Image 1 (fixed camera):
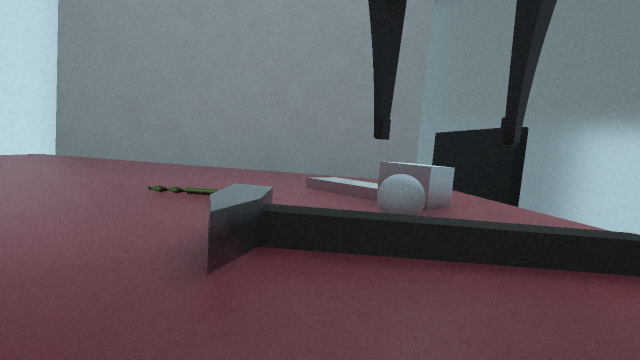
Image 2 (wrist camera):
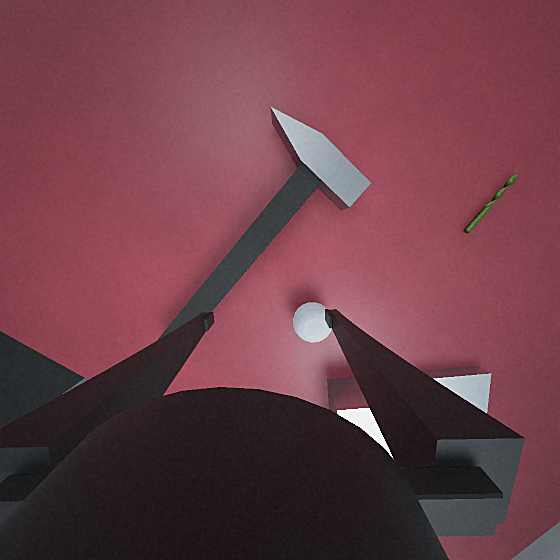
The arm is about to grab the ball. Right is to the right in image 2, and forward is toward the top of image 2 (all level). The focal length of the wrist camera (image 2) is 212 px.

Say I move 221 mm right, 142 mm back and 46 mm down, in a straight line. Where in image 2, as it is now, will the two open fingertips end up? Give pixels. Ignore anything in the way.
(438, 424) and (515, 423)

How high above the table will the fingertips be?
17 mm

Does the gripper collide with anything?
Yes.

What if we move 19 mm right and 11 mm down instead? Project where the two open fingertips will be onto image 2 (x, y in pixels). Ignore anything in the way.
(242, 312) and (346, 309)

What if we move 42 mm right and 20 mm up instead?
(268, 328) and (396, 325)

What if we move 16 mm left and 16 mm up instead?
(182, 325) and (305, 323)

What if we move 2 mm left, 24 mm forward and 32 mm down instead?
(221, 276) and (315, 274)
